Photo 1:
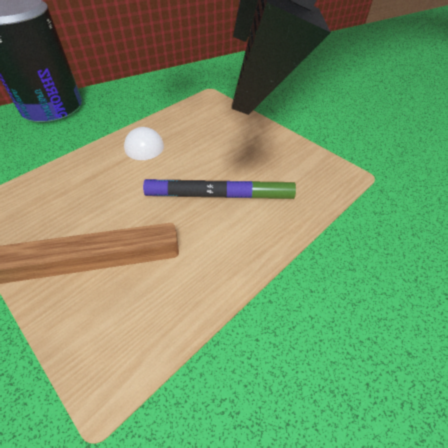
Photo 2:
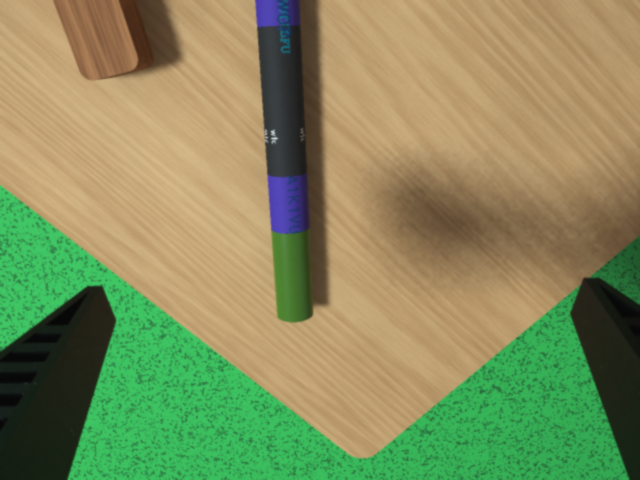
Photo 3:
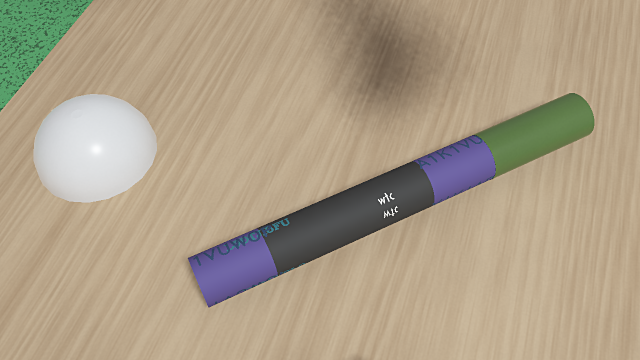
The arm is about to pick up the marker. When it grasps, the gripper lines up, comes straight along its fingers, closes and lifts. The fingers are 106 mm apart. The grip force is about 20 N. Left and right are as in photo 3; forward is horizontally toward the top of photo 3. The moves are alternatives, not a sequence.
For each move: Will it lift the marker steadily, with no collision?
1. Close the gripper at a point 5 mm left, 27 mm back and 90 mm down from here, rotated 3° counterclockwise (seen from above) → No.
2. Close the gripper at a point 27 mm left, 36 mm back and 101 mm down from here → Yes.
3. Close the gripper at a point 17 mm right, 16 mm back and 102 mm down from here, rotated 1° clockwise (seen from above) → Yes.
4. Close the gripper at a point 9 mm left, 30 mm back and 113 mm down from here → No.
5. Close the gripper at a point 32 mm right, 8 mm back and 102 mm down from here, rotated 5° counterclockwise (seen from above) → Yes.
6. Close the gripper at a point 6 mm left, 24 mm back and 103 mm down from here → Yes.
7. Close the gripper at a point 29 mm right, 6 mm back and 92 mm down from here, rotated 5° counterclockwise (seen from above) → No.
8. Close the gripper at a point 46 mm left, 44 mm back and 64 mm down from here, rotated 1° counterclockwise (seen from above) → No.
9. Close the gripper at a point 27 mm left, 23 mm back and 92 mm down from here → No.
